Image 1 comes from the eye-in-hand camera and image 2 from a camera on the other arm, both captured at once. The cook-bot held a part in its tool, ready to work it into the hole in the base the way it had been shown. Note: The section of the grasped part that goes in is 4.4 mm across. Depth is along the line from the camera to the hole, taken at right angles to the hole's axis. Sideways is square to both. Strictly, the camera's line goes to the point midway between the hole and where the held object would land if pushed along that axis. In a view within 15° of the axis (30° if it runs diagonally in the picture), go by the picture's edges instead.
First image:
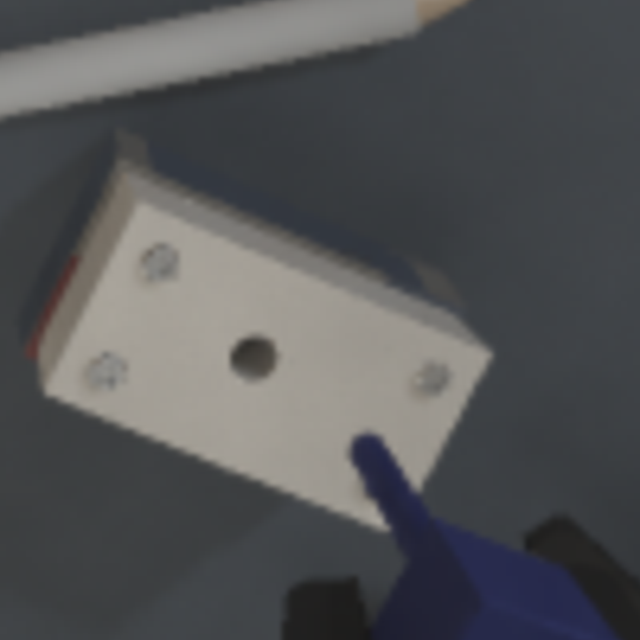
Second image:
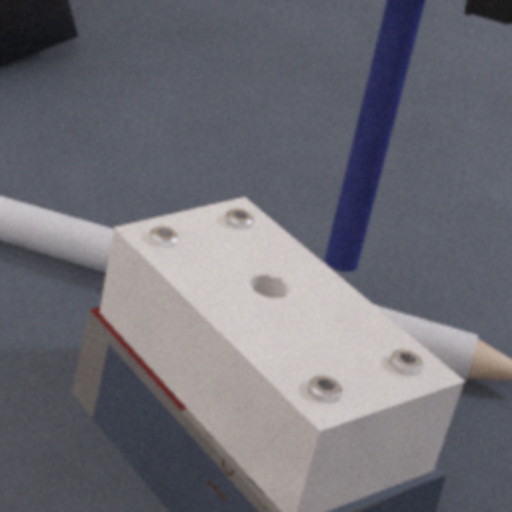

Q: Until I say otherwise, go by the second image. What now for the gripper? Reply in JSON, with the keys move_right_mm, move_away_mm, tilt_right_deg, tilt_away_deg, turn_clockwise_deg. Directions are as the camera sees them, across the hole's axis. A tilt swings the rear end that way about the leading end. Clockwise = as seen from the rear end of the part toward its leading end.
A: {"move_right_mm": -8.5, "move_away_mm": 9.9, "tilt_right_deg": 1, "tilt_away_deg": -2, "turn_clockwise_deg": 0}
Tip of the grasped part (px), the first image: (367,450)
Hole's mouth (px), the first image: (254,358)
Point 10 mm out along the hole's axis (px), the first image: (268,386)
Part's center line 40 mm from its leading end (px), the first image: (451,592)
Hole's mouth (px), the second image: (269,286)
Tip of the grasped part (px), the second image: (340,262)
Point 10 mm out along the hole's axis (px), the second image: (283,229)
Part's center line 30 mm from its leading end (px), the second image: (391,59)
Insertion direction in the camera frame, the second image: [-0.09, 0.88, 0.47]
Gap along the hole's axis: 13 mm
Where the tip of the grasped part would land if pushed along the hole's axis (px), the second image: (319,341)
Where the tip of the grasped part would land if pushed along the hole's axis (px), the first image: (342,410)
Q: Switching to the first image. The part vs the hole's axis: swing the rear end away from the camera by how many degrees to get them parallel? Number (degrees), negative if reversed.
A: +2
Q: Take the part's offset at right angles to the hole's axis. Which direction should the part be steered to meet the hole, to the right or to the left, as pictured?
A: It should be steered to the left.
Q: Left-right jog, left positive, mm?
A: 6 mm
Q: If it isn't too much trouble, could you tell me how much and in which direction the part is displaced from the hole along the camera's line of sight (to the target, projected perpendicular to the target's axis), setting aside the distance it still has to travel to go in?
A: 12 mm away from the camera
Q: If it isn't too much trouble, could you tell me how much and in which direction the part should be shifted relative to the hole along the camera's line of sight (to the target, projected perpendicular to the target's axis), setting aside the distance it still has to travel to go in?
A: 12 mm toward the camera
